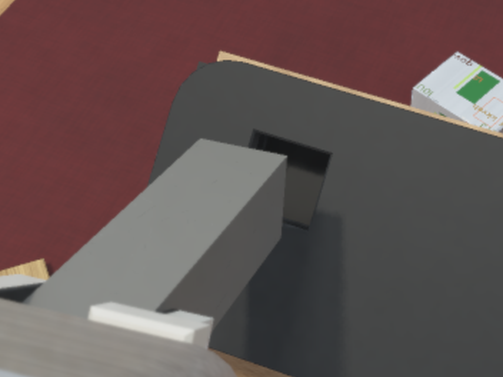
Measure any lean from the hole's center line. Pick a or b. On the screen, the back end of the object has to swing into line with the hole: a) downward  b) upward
b
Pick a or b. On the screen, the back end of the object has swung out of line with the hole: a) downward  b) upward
a
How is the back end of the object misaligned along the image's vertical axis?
Tilted down
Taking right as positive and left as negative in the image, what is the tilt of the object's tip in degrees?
6°
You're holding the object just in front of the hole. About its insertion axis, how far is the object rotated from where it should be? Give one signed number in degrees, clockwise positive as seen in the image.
-6°
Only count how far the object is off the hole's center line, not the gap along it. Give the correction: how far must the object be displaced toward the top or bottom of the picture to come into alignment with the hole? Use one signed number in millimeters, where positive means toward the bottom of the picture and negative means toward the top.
-2 mm
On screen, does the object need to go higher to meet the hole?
Yes
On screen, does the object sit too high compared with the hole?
No
